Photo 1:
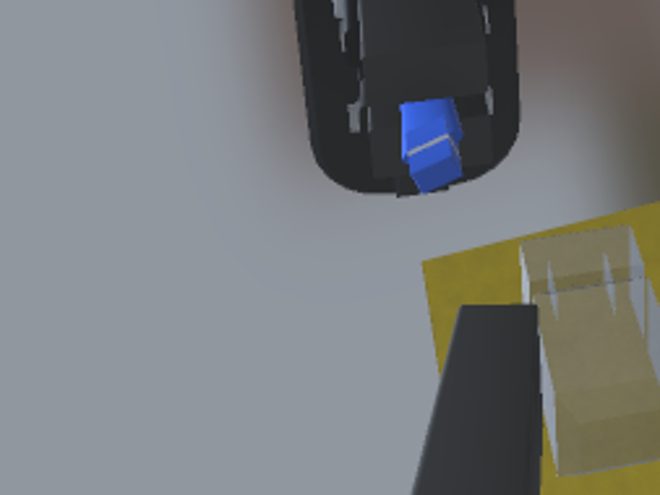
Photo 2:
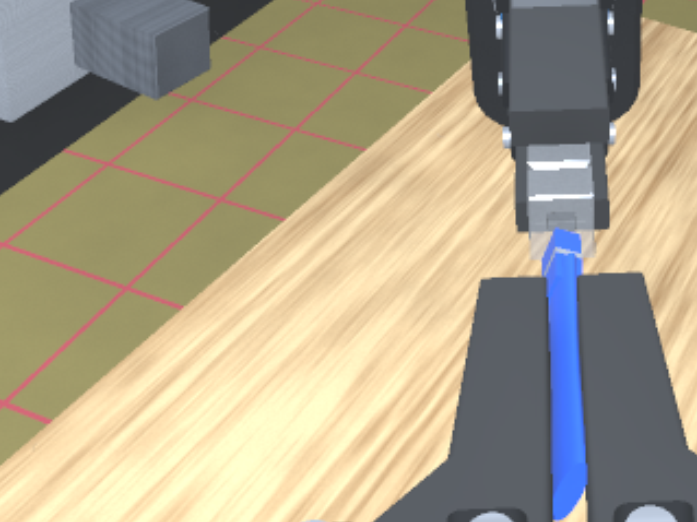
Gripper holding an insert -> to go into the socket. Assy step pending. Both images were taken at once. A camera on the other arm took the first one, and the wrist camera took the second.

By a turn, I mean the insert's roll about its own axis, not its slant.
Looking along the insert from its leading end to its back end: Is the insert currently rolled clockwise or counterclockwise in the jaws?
Counterclockwise

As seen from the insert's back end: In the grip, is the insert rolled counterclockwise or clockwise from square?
Clockwise

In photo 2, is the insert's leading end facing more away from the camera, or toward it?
Away

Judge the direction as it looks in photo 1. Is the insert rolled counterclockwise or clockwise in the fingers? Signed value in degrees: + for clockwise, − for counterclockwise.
-21

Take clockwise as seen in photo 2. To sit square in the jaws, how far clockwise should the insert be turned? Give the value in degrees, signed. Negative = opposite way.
-21
